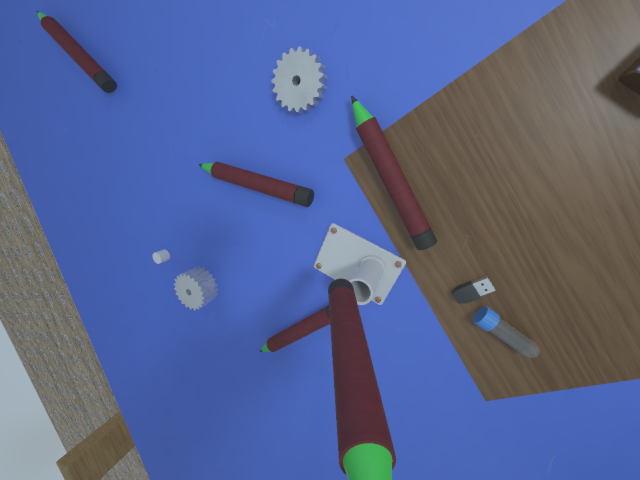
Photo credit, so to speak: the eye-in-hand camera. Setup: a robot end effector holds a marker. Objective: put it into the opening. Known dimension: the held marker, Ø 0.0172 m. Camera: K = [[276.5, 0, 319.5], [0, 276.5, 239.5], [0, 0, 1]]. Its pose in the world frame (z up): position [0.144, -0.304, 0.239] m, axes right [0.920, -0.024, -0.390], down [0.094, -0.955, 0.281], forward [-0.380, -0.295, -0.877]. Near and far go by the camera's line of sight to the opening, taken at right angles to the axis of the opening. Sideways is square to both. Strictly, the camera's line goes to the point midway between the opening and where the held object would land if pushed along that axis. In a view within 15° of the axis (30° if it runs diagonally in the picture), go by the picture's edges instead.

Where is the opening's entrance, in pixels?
[358, 291]
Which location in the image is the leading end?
[340, 289]
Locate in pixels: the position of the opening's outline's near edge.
[364, 283]
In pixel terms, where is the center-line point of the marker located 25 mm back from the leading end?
[343, 309]
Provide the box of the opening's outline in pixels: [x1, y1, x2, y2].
[347, 281, 370, 302]
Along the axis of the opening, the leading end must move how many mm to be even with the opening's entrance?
25.7 mm
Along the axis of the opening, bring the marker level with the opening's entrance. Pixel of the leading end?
[351, 274]
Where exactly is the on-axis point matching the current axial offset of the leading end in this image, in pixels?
[348, 308]
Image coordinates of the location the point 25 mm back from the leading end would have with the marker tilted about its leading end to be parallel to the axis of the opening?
[327, 307]
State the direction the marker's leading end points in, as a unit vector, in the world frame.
[-0.39, 0.01, -0.92]
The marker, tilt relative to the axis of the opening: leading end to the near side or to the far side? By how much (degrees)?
11° to the far side
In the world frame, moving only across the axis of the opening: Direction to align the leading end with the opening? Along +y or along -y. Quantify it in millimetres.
13.6 mm -y
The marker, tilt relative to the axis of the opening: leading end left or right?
Left
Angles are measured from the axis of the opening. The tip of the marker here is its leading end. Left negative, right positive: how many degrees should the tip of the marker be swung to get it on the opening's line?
20°
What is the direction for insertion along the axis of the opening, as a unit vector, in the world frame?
[0.00, 0.00, -1.00]
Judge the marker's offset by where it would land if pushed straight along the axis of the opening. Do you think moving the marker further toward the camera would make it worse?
Yes
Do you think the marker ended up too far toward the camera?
Yes
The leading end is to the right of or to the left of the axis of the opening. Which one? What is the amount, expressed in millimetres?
11.5 mm left
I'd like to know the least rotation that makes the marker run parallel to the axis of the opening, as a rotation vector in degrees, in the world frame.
[0, -23, 0]
